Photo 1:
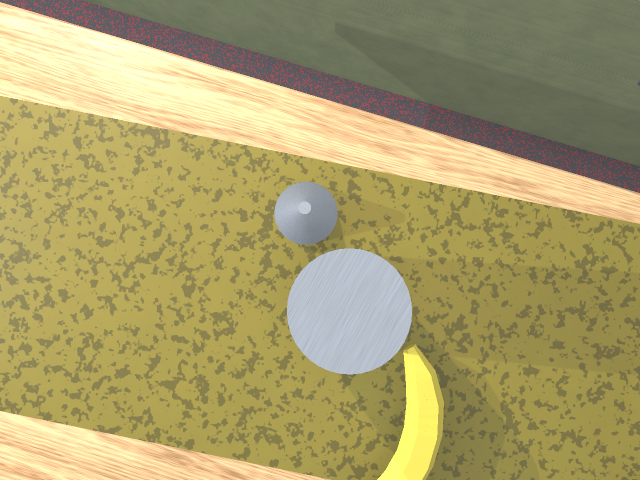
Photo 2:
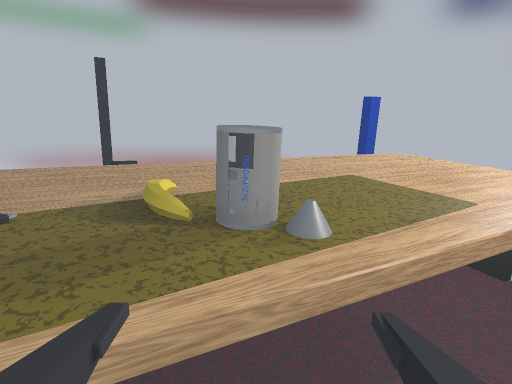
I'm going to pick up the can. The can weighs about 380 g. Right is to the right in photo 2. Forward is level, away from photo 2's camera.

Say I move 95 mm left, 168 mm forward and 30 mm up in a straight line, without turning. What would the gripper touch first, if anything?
Nothing
